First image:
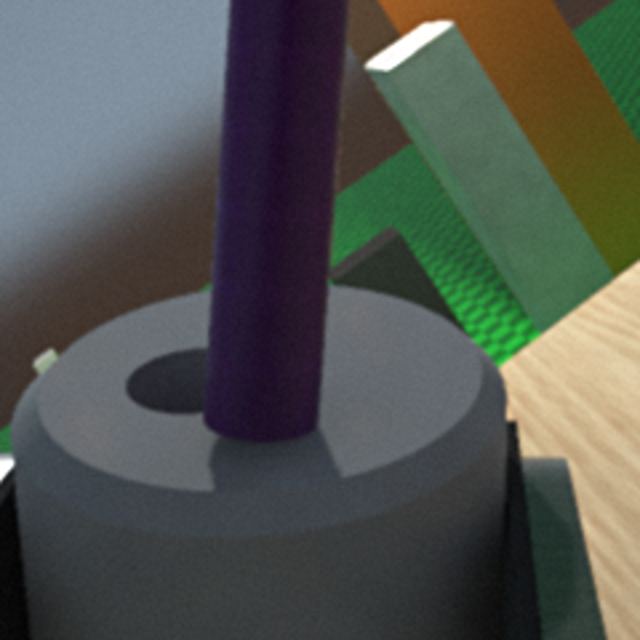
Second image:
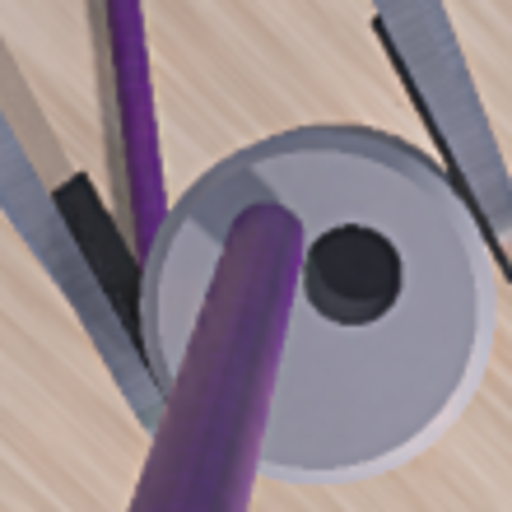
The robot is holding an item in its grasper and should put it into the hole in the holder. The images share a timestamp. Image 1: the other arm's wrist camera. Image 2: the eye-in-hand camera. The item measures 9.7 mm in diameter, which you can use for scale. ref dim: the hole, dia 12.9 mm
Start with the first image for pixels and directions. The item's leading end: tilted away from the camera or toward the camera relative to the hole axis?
toward
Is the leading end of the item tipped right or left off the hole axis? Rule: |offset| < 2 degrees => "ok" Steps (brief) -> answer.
Leading end at (261, 420)
30 mm back along its center line: (285, 67)
If it were straight, that would be at (248, 74)
The difference has a component of 40.1 px right
At about 12.75 px/mm, that's 40.1 / 12.75 = 3.1 mm
Its tail end leans asin(3.1 / 30) = 6° that way, so its leading end points left
Final answer: left
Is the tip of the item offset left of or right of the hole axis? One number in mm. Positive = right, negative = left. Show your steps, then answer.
Leading end at (261, 420), hole at (198, 379)
Gap along the axis ≈ 1.0 mm
Pushed straight in, it lands at (261, 430)
Its miss has a component of 61.2 px right
Scale that way ≈ 11.6 px/mm
Offset = 61.2 / 11.6 = 5.3 mm
Final answer: 5.3
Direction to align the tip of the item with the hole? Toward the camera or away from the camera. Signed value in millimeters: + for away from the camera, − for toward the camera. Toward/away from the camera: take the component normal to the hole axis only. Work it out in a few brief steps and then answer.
Leading end at (261, 420), hole at (198, 379)
Gap along the axis ≈ 1.0 mm
Pushed straight in, it lands at (261, 430)
Its miss has a component of 56.9 px toward the camera
Scale that way ≈ 5.51 px/mm
Offset = 56.9 / 5.51 = 10.3 mm
Final answer: 10.3
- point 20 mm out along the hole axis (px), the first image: (187, 172)
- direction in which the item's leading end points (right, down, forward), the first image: [-0.09, 0.99, 0.13]
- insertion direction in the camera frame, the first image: [-0.02, 0.96, 0.28]
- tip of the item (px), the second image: (267, 239)
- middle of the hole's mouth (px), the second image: (352, 275)
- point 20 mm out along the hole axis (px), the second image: (345, 291)
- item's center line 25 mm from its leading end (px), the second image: (251, 294)
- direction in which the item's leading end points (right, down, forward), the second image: [-0.02, -0.20, 0.98]
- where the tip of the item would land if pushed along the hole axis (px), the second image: (267, 238)
